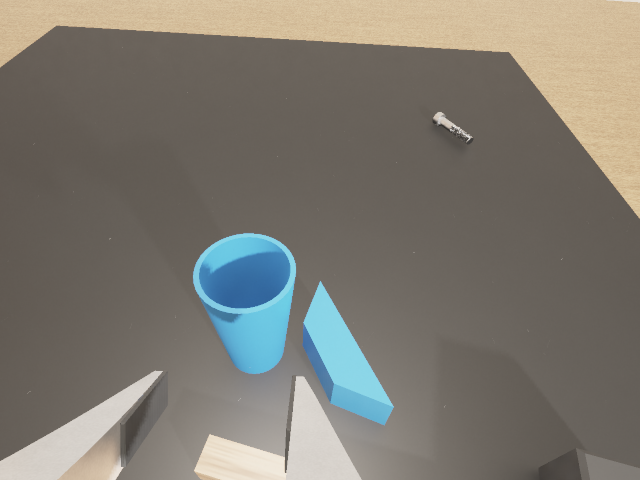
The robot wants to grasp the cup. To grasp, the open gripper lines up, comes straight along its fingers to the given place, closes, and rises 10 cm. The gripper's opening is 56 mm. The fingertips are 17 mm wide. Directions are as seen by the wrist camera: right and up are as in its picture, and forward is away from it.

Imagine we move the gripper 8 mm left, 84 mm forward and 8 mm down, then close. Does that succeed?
No

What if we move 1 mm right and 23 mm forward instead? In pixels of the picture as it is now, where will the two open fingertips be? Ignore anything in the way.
(187, 370) and (296, 374)

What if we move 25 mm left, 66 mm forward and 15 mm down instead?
(169, 371) and (259, 375)

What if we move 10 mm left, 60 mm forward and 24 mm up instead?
(190, 310) and (282, 314)

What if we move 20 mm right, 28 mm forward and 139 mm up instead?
(227, 103) and (333, 109)

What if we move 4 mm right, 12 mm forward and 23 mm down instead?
(186, 424) and (301, 428)

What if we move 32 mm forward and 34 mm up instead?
(191, 301) and (295, 305)

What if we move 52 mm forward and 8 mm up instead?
(203, 340) and (298, 344)

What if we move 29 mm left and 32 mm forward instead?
(136, 364) and (241, 369)
